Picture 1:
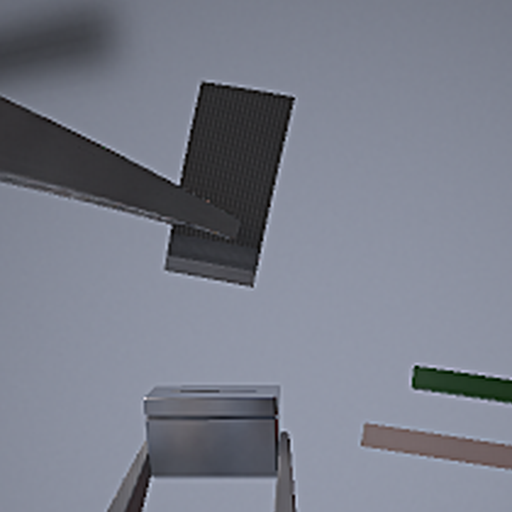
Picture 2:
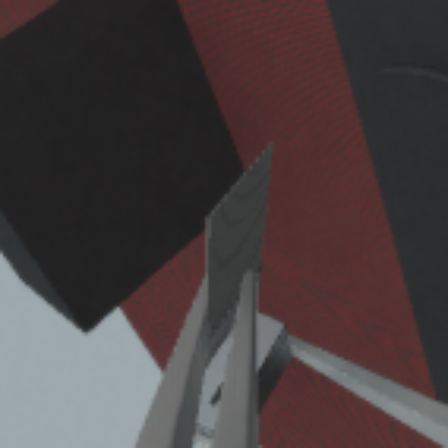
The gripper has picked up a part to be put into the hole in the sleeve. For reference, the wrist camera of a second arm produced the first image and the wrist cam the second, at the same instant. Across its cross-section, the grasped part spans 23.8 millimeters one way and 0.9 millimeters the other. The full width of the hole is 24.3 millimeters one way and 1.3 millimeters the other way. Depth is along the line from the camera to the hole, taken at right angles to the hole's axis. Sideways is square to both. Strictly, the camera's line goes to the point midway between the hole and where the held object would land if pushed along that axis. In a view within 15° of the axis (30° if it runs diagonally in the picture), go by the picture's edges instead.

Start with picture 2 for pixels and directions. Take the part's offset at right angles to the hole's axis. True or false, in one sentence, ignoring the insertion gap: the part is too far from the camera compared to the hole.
False, it is not too far from the camera.

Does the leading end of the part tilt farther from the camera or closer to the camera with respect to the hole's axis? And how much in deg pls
closer, 5°

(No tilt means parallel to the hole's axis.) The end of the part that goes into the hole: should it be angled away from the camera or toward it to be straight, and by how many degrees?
Away from the camera, 5°

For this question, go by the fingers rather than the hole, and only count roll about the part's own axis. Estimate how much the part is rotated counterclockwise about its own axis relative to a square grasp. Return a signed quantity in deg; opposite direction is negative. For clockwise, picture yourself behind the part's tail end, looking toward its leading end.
-25

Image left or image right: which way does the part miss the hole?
Image right

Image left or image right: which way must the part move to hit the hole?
Image left

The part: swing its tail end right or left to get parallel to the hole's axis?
left
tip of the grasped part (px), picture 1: (208, 278)
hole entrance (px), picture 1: (212, 391)
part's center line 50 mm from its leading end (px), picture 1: (247, 89)
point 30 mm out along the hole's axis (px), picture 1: (208, 282)
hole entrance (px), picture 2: (233, 367)
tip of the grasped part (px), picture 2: (233, 325)
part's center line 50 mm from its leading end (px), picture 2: (241, 178)
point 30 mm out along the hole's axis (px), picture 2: (214, 322)
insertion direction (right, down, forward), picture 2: [-0.01, 0.47, 0.88]
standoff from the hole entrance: 31 mm
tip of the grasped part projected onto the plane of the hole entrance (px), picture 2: (251, 372)
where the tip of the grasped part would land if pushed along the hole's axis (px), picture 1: (212, 395)
